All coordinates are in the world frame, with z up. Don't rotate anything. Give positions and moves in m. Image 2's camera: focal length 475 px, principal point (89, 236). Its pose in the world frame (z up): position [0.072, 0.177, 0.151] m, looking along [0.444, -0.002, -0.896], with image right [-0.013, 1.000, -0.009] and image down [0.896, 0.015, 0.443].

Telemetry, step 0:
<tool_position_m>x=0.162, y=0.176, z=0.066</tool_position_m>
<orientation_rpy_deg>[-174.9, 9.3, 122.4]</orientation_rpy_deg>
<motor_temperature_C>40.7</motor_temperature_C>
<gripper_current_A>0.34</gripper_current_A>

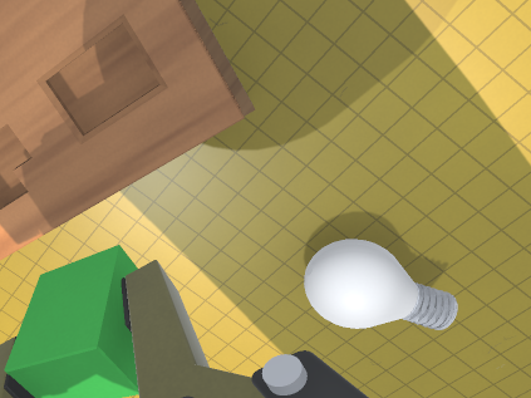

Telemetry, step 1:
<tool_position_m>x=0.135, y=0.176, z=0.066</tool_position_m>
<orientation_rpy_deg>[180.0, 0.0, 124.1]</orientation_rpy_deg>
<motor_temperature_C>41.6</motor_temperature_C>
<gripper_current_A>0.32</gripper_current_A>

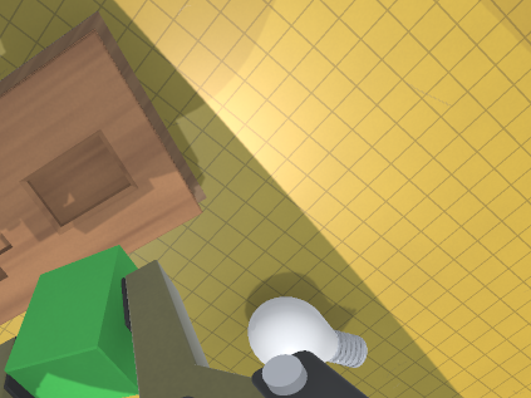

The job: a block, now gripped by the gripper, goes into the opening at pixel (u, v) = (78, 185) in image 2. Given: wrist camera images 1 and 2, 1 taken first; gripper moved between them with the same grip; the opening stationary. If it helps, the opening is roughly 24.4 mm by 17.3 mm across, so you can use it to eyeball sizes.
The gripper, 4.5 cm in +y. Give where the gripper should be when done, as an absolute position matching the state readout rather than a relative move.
x=0.135, y=0.221, z=0.066

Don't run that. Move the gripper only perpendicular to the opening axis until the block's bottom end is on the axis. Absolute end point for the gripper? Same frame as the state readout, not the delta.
x=0.123, y=0.171, z=0.066

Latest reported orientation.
[180.0, 0.0, 124.1]
